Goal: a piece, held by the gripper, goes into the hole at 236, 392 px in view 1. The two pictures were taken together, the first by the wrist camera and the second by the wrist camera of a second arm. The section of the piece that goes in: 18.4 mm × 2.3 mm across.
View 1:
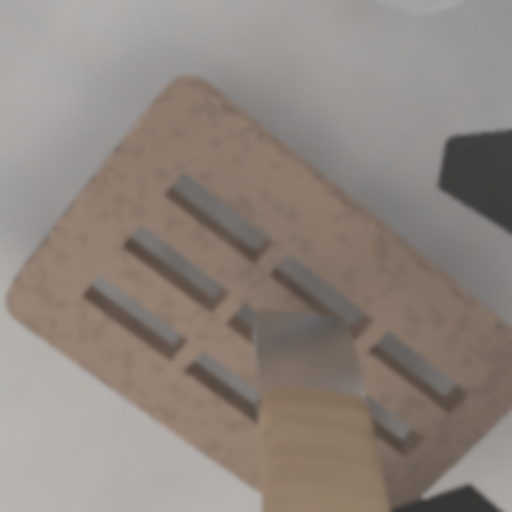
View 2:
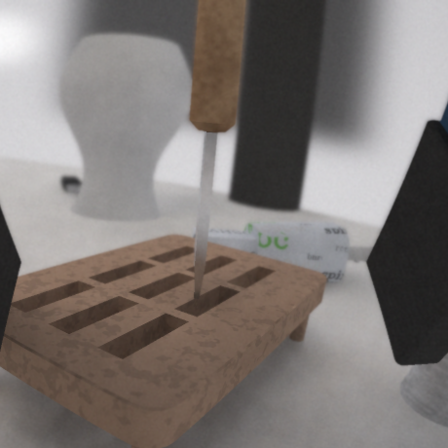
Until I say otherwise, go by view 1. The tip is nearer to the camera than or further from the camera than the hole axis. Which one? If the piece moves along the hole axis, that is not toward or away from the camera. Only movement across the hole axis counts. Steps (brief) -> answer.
View 1: tip at (301, 315), hole at (236, 392)
View 2: tip at (196, 284), hole at (124, 271)
Let g be the gap along the axis, d the offset away from view 1's camera, and s the offset to the right in view 1
s ≈ 12.3 mm
In view 1 it looks -15.7 mm out along the axis: 0.45 g + 0.89 d - 0.05 s = -15.7
In view 2 it looks -2.1 mm out along the axis: 0.95 g - 0.33 s = -2.1
Solving: g = 2.1 mm, d = -18.0 mm
So: Nearer
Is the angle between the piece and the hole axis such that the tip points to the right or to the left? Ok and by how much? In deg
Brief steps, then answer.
Tip at (301, 315)
50 mm back along its center line: (317, 449)
If it were straight, that would be at (305, 440)
The difference has a component of 12.3 px to the right
At about 6.41 px/mm, that's 12.3 / 6.41 = 1.9 mm
Its tail end leans asin(1.9 / 50) = 2° that way, so its tip points to the left
So: 2 deg left
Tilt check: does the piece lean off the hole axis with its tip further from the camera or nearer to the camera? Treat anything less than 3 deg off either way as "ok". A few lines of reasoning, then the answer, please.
Tip at (301, 315)
50 mm back along its center line: (317, 449)
If it were straight, that would be at (305, 440)
The difference has a component of 9.0 px further from the camera
At about 5.58 px/mm, that's 9.0 / 5.58 = 1.6 mm
Its tail end leans asin(1.6 / 50) = 2° that way, so its tip points nearer to the camera
So: ok
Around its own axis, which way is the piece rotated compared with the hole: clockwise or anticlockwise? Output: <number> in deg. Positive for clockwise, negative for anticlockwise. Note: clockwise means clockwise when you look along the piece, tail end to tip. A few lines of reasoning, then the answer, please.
Across its tip, its midline runs from (258, 311) to (343, 320)
Matched to the hole, that would run from (267, 291) to (333, 339)
So it's rolled about 31° anticlockwise
So: -31
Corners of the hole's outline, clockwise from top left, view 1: (202, 350), (288, 413), (269, 433), (183, 371)
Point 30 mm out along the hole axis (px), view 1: (230, 467)
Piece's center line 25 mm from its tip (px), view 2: (205, 183)
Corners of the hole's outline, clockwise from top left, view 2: (87, 277), (140, 260), (156, 265), (105, 283)
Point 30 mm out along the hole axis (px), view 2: (132, 159)
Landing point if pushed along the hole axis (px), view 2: (195, 292)
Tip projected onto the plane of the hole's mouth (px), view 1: (300, 311)
